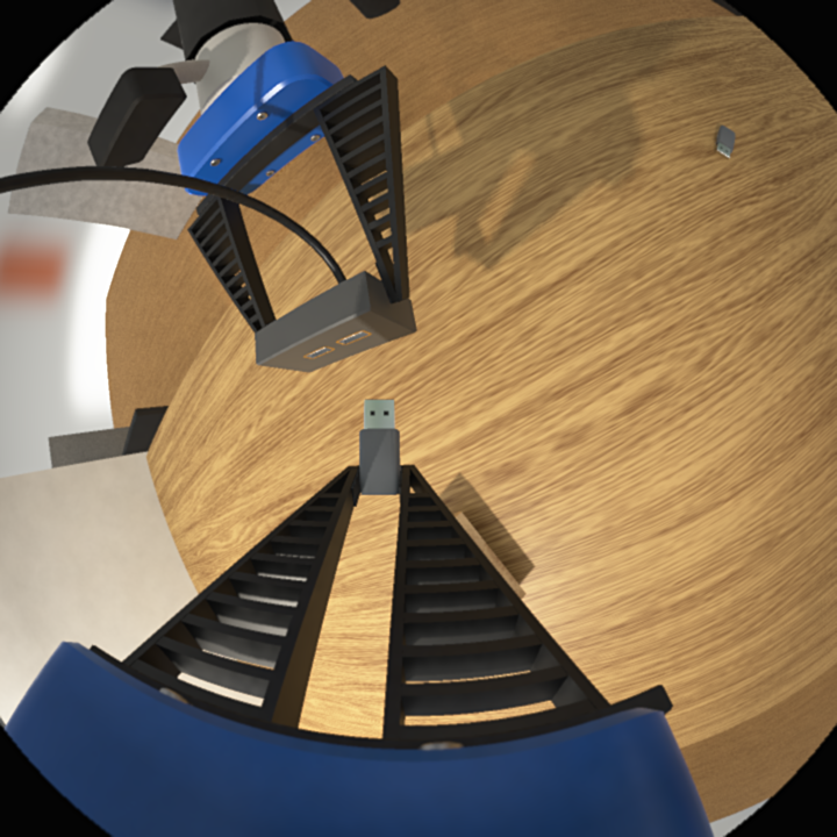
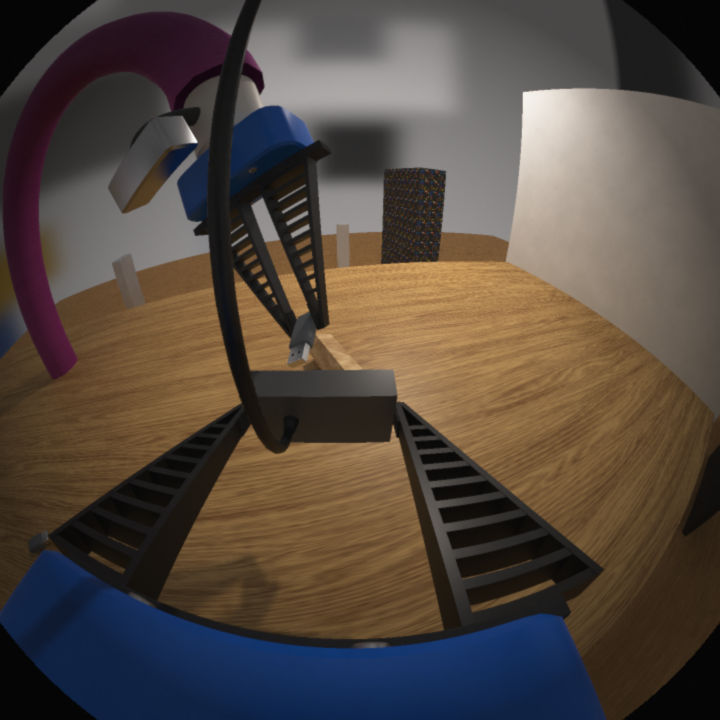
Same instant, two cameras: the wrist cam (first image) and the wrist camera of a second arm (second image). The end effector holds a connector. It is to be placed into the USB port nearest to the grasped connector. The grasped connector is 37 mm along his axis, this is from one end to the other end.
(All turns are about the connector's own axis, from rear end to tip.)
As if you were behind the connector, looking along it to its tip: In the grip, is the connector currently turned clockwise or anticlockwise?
clockwise

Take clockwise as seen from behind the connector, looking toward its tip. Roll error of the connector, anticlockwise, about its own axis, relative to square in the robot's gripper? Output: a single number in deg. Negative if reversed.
-5.1

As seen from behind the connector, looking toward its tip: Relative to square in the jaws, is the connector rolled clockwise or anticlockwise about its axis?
clockwise
